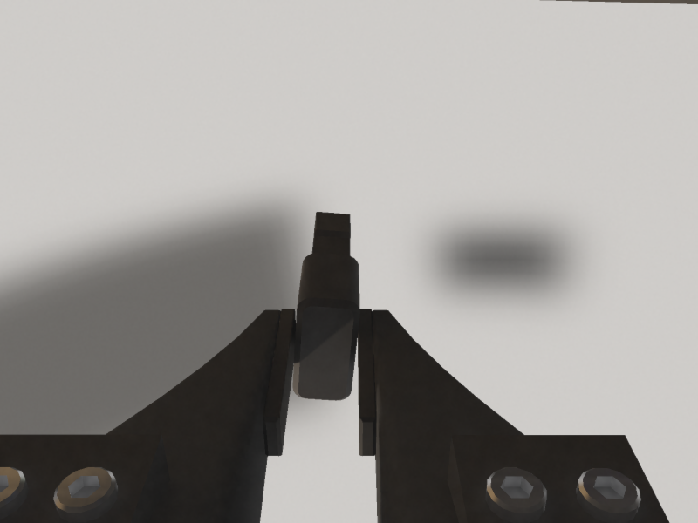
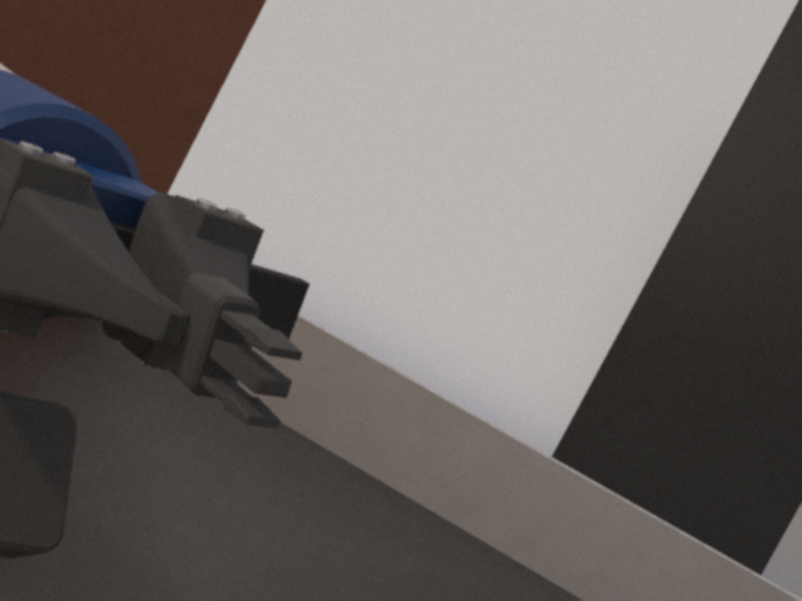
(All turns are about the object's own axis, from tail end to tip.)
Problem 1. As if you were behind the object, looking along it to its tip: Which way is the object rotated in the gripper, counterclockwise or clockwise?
Clockwise
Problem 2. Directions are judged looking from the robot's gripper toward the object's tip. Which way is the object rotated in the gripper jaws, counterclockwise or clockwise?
Clockwise
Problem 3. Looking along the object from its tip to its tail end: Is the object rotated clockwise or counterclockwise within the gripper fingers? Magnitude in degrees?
5° counterclockwise
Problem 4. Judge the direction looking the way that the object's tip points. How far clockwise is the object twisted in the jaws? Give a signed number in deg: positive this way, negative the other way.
+5
